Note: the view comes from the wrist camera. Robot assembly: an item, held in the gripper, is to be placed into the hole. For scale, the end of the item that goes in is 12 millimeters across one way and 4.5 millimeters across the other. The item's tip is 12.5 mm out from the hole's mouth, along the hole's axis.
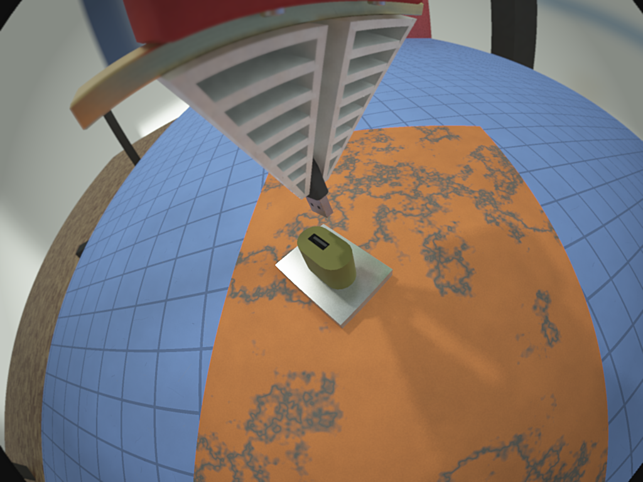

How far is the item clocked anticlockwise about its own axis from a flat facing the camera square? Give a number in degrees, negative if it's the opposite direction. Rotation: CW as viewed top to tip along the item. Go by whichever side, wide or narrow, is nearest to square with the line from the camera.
28.1

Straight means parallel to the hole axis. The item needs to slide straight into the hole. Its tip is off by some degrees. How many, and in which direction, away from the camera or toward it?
7.2 degrees, toward the camera.

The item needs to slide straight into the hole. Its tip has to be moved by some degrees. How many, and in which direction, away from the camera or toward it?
7.2 degrees, away from the camera.

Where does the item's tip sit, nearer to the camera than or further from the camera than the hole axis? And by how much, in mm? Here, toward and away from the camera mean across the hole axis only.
6.9 mm further

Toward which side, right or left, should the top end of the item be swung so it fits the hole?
right
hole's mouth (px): (318, 241)
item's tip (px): (322, 211)
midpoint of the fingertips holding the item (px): (310, 185)
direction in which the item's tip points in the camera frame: [0.32, 0.67, 0.67]
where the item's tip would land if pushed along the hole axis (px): (327, 228)
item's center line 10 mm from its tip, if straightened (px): (318, 197)
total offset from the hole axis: 9.6 mm
